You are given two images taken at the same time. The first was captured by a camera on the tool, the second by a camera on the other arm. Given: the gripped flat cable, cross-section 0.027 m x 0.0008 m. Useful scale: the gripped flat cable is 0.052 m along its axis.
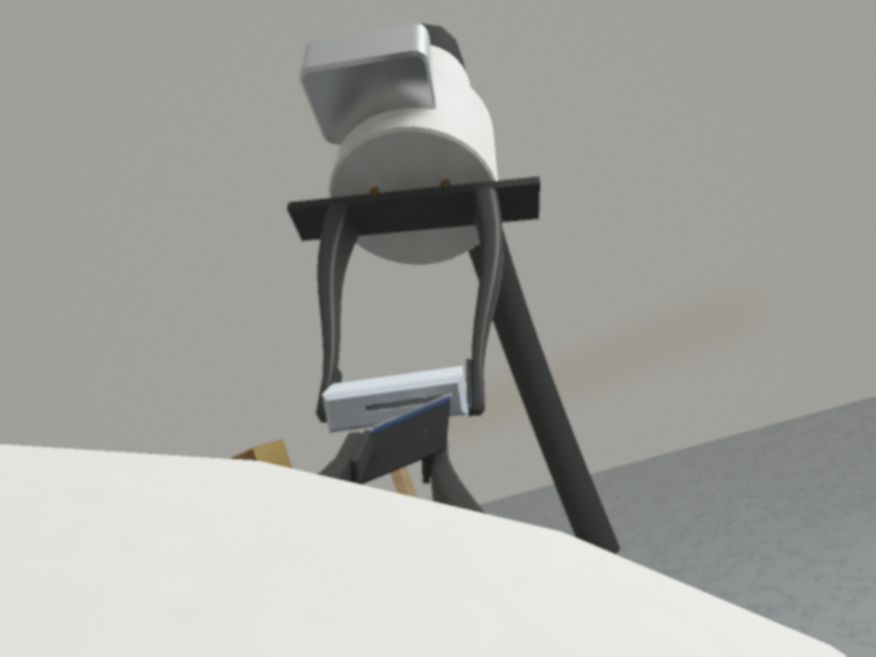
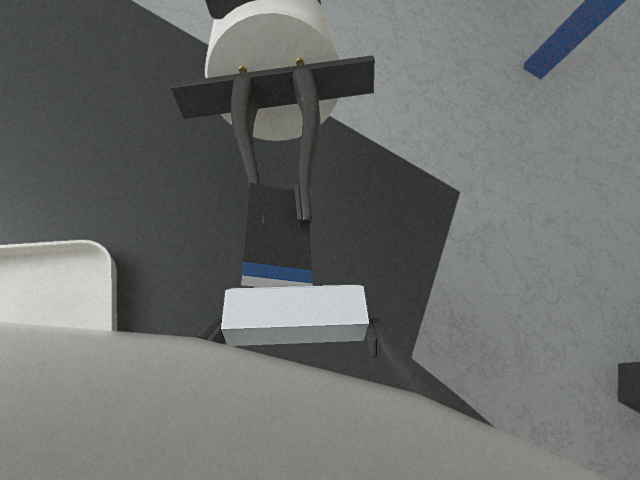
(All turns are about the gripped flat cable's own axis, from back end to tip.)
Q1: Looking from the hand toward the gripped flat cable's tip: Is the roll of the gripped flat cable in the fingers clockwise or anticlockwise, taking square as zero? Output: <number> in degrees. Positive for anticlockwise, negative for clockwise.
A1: +23
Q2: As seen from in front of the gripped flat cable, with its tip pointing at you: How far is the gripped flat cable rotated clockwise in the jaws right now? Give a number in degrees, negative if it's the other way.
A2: +23
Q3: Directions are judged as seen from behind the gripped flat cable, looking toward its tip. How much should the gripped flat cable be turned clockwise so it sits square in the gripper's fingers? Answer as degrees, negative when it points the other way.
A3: +23
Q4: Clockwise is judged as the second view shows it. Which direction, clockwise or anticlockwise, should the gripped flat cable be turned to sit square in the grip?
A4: anticlockwise
